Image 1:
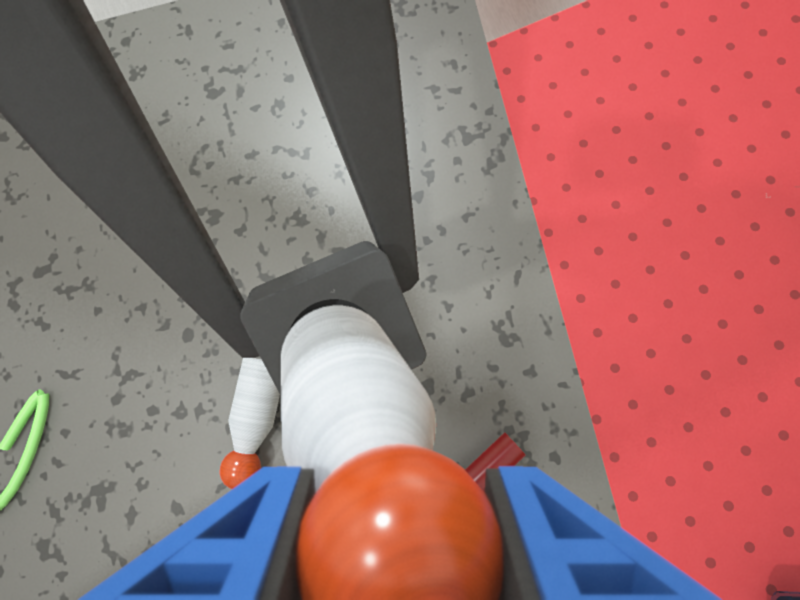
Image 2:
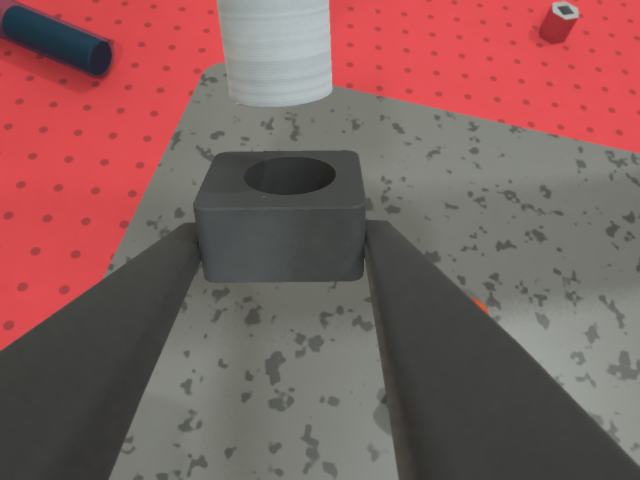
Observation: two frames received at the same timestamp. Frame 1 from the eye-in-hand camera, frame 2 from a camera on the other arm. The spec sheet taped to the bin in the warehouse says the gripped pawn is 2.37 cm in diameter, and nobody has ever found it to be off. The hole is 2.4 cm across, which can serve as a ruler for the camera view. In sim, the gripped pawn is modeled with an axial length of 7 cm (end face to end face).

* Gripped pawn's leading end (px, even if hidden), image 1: (336, 356)
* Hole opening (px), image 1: (333, 342)
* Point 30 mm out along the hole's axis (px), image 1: (343, 388)
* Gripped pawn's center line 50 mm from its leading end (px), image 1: (382, 496)
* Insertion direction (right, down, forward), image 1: [-0.20, -0.23, 0.95]
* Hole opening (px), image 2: (290, 174)
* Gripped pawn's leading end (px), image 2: (281, 94)
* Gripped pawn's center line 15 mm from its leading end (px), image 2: (275, 25)
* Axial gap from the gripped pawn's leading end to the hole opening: 22.1 mm
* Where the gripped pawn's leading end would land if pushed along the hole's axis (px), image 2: (286, 181)
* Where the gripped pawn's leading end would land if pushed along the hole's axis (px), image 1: (329, 327)
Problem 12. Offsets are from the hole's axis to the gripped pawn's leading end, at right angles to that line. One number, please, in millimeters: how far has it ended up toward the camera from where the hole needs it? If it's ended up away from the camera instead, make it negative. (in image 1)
+4.2 mm
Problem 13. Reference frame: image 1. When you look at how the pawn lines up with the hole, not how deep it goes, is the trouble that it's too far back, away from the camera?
No
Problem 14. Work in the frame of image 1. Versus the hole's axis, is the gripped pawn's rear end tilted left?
No
